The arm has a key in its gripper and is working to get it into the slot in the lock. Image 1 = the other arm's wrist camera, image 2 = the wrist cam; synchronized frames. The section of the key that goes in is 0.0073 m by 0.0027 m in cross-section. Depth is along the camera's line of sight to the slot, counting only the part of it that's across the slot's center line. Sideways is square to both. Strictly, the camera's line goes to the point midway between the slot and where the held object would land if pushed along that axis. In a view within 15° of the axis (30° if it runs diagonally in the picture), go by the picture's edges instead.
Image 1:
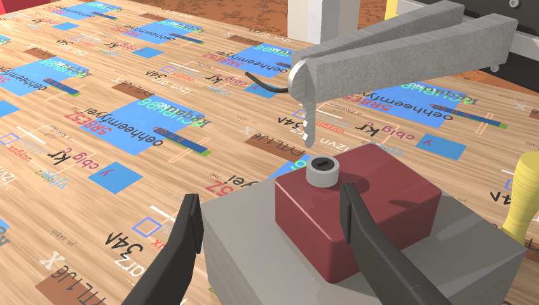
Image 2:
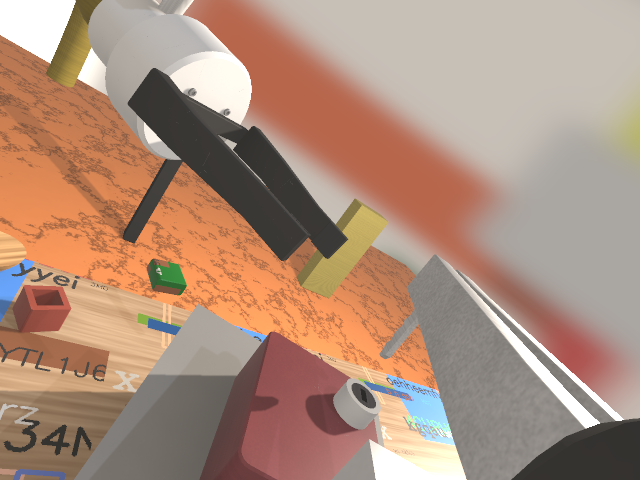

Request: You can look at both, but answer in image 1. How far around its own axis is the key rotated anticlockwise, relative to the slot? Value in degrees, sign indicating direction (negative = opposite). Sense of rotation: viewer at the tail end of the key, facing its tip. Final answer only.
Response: 1

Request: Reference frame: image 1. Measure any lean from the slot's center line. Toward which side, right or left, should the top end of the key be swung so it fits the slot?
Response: right

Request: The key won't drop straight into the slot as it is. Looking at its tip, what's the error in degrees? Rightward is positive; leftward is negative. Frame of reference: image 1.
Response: +2°

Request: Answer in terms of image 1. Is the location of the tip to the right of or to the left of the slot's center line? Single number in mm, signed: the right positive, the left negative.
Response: -9

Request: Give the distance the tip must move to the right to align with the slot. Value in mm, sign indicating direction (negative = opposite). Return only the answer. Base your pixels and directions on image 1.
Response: 9

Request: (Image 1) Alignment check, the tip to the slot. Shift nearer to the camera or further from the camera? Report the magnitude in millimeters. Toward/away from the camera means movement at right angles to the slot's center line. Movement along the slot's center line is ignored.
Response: further, 6 mm

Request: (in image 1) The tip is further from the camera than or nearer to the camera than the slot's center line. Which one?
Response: nearer
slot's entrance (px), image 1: (322,163)
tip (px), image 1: (308,146)
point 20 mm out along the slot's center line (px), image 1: (324,133)
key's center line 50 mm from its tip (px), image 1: (308,59)
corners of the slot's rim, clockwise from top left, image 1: (315,164), (326,160), (329,163), (318,167)
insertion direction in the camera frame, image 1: [0.02, 0.83, 0.56]
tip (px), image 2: (382,356)
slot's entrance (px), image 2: (363,395)
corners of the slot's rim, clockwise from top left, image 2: (360,388), (365,391), (367,403), (361,399)
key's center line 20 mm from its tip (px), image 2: (409,323)
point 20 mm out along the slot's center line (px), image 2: (392,363)
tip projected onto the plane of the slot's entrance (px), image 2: (361,379)
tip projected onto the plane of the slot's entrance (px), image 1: (307,169)

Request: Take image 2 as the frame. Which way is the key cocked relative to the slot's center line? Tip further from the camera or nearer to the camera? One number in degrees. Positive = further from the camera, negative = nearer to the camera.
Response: -2
